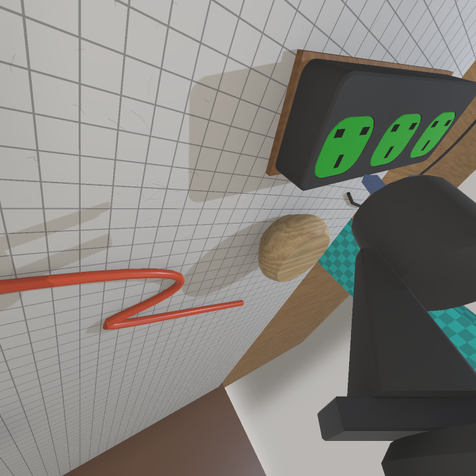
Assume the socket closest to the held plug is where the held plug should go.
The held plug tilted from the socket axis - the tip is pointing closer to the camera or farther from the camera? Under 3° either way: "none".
Farther

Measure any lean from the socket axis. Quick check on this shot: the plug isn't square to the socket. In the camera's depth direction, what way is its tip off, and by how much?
Away from the camera, 30°

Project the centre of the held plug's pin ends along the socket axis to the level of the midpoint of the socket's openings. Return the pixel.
[337, 165]

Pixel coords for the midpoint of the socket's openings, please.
[344, 149]

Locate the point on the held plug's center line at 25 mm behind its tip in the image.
[407, 225]

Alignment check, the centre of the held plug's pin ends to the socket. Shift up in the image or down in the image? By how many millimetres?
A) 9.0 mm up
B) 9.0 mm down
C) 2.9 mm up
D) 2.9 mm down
A

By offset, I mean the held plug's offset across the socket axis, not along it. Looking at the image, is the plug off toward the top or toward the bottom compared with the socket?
It's off toward the bottom of the image.

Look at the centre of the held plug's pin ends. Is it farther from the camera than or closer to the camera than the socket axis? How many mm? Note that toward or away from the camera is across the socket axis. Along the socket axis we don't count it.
4.2 mm farther

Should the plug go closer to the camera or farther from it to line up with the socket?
Closer

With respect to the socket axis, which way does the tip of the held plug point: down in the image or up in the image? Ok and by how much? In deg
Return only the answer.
11° up

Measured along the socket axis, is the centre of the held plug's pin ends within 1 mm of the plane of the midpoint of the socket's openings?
No

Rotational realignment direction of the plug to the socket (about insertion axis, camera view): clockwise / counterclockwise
clockwise

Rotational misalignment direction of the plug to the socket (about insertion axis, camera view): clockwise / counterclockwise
counterclockwise

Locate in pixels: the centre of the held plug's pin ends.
[382, 194]

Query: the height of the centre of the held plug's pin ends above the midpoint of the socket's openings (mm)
31.8
